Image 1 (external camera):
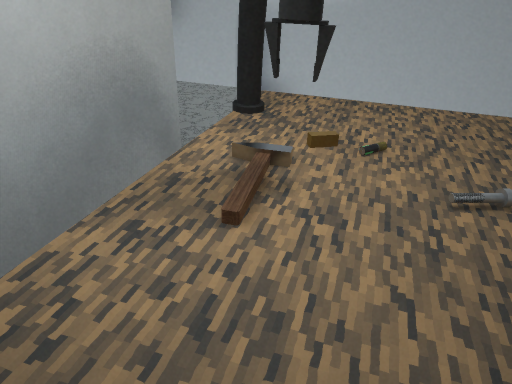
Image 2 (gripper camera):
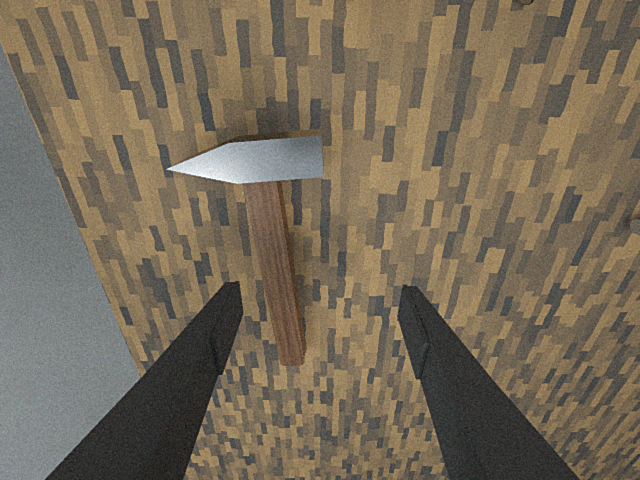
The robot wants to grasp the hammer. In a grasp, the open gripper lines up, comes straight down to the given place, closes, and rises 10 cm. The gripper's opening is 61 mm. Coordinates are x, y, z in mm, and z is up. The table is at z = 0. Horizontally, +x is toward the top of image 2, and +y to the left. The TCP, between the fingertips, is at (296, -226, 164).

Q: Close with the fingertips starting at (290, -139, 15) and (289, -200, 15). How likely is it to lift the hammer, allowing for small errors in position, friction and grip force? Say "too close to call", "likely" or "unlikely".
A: likely
